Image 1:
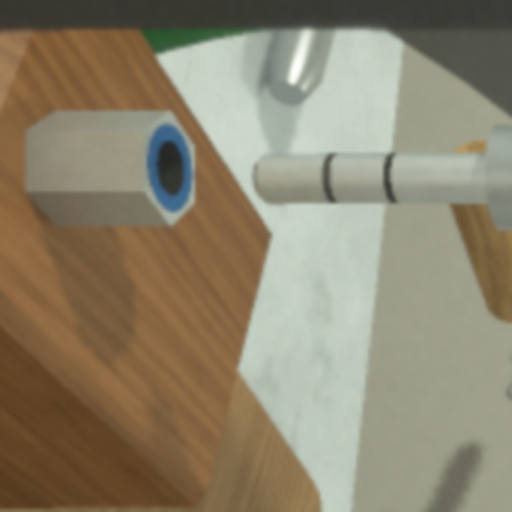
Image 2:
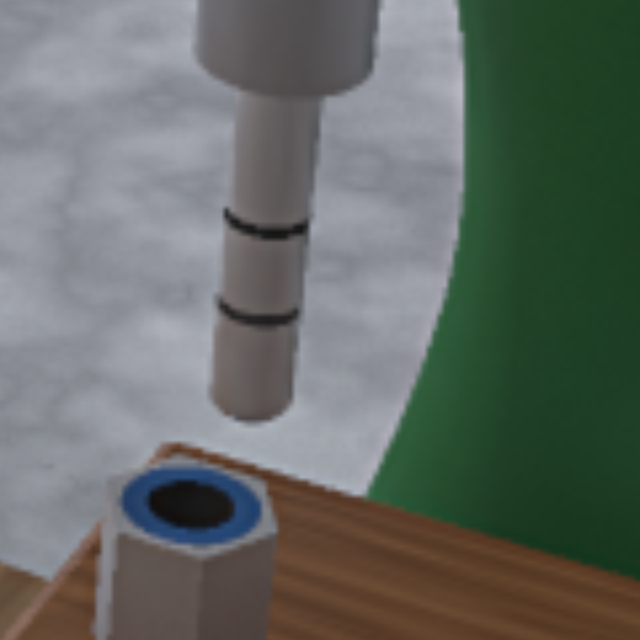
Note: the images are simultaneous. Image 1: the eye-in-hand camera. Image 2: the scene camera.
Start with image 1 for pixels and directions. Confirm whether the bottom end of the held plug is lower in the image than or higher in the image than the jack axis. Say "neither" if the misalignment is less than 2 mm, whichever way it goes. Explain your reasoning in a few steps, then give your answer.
Tip at (260, 179), jack at (170, 168)
Gap along the axis ≈ 9.4 mm
Pushed straight in, it lands at (185, 179)
Its miss has a component of 11.5 px toward the bottom of the picture
Scale that way ≈ 8.12 px/mm
Offset = 11.5 / 8.12 = 1.4 mm
Final answer: neither
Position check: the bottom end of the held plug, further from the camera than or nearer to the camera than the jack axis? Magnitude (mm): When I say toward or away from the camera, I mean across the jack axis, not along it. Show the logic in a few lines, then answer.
Image 1: tip at (260, 179), jack at (170, 168)
Image 2: tip at (249, 407), jack at (191, 505)
Let g be the gap along the axis, d the offset away from image 1's camera, and s the offset downward in image 1
s ≈ 1.4 mm
In image 1 it looks 9.9 mm out along the axis: 0.89 g + 0.45 d = 9.9
In image 2 it looks 3.7 mm across the axis (right is positive): 0.95 d + 0.31 s = 3.7
Solving: g = 9.4 mm, d = 3.4 mm
Final answer: further, 3.4 mm
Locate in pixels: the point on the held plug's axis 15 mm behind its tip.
(379, 178)
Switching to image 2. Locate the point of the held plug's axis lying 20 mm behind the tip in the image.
(271, 176)
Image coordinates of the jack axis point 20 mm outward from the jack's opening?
(211, 279)
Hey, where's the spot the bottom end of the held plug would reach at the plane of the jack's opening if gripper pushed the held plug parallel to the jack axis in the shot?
(239, 512)
